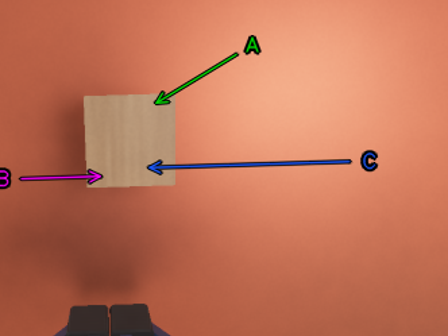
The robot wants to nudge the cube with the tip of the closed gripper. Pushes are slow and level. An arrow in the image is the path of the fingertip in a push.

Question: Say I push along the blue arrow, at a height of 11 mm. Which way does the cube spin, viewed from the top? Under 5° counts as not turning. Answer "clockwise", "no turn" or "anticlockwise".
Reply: clockwise
